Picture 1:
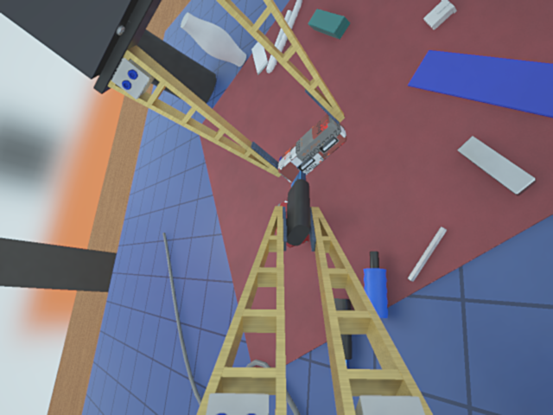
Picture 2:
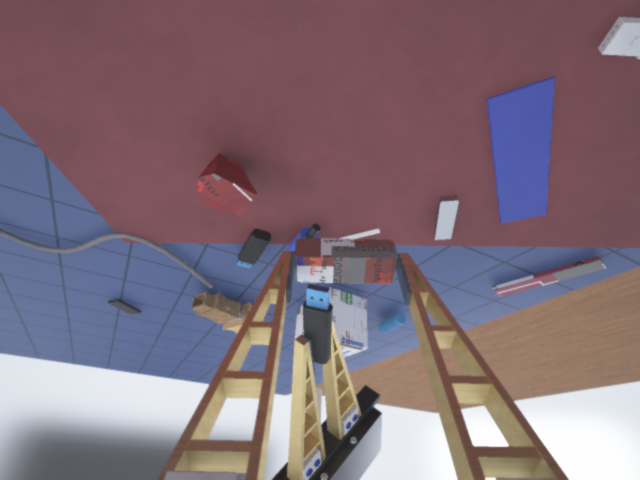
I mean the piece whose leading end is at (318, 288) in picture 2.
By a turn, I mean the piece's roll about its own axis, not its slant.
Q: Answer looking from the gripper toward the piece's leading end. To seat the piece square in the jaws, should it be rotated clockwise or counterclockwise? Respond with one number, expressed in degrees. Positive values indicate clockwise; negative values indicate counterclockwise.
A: -24.6

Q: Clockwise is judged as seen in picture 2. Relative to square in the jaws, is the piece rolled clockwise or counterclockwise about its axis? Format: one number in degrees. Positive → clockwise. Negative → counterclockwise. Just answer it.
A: -24.6

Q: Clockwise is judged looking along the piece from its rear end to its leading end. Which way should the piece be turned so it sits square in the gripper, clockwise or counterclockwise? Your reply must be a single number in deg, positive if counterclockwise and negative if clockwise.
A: 24.6

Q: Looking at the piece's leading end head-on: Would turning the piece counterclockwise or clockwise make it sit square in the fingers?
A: Clockwise
